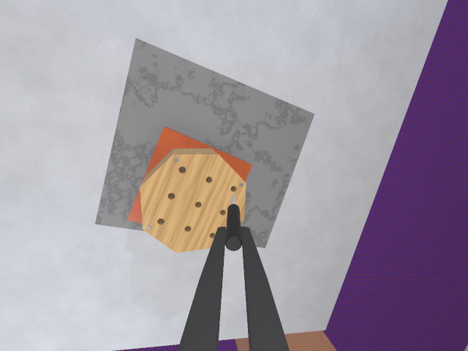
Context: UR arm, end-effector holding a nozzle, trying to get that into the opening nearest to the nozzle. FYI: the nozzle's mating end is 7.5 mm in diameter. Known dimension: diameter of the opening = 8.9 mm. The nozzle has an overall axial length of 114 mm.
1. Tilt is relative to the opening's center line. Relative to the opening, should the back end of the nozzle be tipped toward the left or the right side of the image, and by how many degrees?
Toward the right side, 15 degrees
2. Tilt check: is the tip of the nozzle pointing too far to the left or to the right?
right
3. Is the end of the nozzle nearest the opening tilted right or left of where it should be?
right
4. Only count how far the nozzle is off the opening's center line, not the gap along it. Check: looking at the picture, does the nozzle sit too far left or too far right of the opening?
Too far left
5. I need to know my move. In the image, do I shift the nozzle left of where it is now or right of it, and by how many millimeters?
Right of it, 4.3 mm
